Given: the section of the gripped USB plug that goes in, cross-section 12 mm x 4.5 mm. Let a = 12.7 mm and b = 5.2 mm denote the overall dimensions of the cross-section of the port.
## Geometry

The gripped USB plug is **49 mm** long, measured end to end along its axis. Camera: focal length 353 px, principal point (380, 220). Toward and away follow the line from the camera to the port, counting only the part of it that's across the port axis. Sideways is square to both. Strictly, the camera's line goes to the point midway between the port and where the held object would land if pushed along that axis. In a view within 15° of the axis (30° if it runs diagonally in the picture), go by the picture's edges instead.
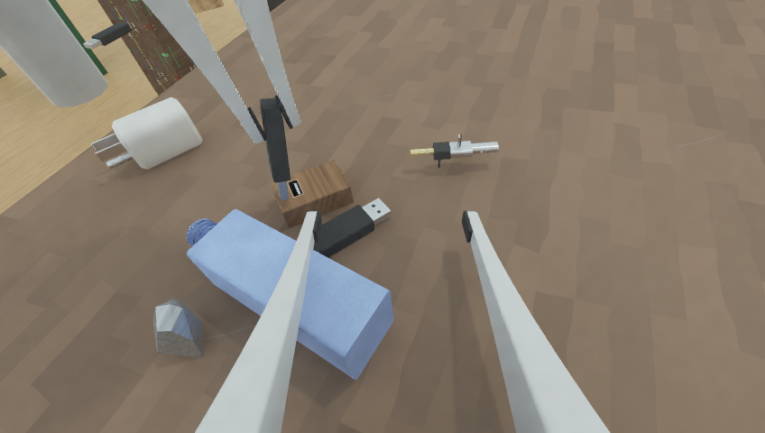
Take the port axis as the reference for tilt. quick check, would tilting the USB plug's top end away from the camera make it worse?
yes
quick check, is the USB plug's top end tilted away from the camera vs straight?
yes
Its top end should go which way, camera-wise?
Toward the camera.
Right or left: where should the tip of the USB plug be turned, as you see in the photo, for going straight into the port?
right
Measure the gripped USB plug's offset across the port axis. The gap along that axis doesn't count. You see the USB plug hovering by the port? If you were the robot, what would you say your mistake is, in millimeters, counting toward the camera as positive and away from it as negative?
+6 mm
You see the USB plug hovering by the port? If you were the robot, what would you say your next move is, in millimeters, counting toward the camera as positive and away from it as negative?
-6 mm
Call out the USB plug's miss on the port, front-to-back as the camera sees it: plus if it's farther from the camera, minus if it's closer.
-6 mm
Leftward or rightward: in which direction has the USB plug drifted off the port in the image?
Leftward
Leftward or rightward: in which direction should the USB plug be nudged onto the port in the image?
Rightward
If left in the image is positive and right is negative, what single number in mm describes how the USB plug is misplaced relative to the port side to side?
+7 mm
